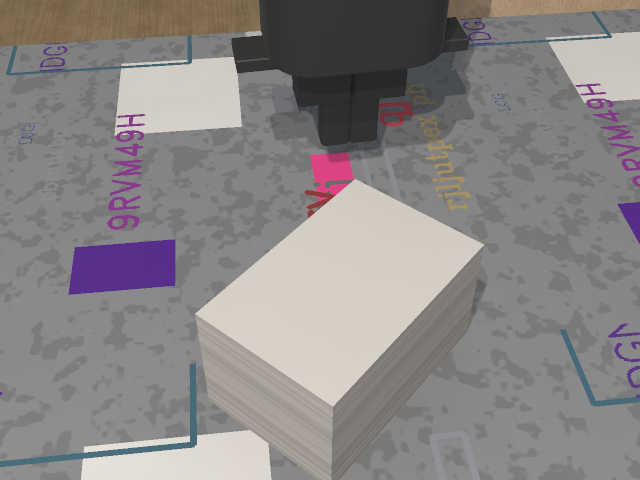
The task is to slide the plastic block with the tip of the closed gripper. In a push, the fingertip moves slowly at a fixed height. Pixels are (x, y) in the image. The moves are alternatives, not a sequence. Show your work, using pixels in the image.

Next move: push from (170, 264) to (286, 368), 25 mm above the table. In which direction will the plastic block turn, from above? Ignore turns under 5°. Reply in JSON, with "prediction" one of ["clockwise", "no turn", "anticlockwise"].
Center of mass: (343, 323)
Looking along the push, its line passes 28 mm right of the center of mass.
Pushing on the right turns it counterclockwise.
Answer: {"prediction": "anticlockwise"}

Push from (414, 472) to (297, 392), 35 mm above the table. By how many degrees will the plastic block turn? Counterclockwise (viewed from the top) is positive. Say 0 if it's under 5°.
Center of mass: (343, 323)
Looking along the push, its line passes 39 mm left of the center of mass.
Pushing on the left turns it clockwise.
Answer: -22
